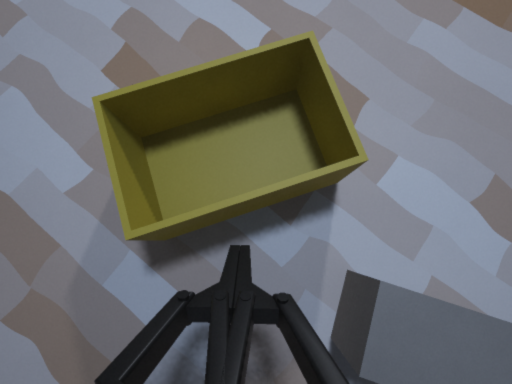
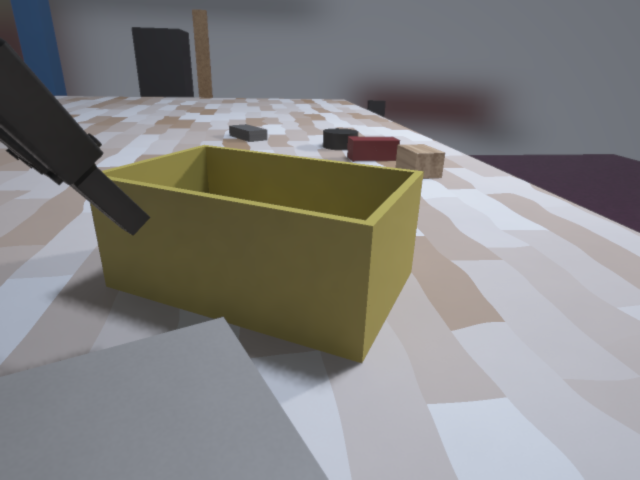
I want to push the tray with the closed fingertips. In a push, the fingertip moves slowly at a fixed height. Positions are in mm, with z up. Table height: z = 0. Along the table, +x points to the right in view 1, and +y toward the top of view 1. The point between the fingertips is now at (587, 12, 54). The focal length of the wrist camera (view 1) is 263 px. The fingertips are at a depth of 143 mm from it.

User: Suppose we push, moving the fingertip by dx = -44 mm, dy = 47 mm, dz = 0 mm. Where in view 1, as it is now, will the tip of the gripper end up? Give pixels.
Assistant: (165, 167)

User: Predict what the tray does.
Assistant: It slides, and turns clockwise by about 25° (seen from above).

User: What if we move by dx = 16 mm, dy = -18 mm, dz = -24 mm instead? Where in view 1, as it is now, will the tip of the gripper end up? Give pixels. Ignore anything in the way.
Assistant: (269, 280)

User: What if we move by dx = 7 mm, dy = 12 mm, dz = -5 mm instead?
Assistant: (253, 230)
